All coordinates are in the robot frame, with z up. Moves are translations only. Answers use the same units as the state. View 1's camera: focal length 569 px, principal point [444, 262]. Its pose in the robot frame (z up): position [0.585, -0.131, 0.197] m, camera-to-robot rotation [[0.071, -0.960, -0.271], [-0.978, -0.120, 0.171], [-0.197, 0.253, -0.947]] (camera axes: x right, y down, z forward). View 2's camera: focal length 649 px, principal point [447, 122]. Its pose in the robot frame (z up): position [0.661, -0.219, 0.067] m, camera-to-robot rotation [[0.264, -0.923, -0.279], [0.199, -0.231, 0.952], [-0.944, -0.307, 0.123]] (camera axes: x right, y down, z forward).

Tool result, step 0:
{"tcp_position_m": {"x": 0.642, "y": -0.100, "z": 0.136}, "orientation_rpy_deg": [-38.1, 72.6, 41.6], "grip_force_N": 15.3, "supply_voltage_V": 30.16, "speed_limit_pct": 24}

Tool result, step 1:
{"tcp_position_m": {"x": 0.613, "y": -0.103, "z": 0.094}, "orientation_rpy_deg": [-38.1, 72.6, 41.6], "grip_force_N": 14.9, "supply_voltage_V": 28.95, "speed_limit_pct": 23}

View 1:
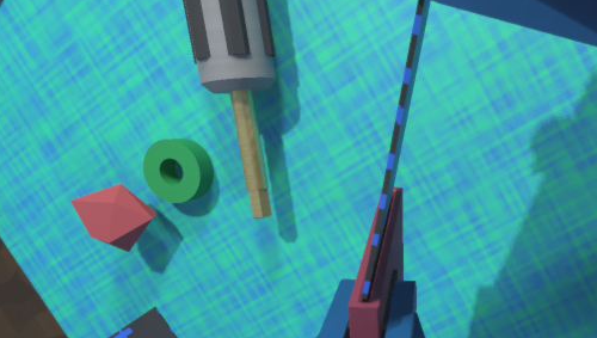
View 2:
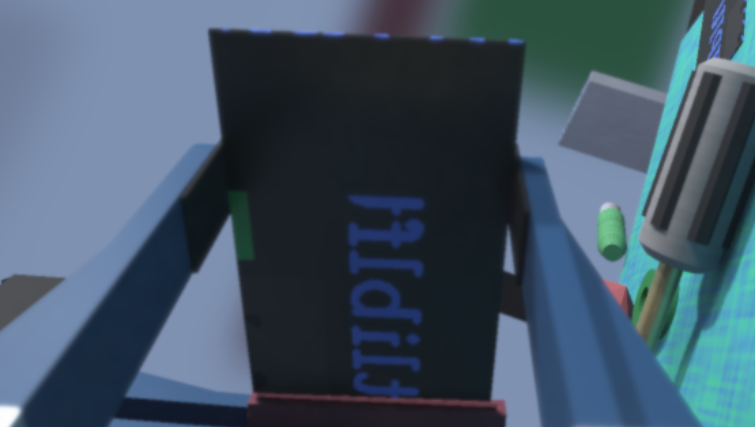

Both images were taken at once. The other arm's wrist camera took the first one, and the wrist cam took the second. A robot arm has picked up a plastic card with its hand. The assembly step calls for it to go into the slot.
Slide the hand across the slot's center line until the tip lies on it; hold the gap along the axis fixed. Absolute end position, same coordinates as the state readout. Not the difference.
{"x": 0.613, "y": -0.103, "z": 0.093}
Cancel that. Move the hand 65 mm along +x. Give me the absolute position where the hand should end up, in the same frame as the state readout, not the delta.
{"x": 0.678, "y": -0.103, "z": 0.094}
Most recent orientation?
[-38.1, 72.6, 41.6]
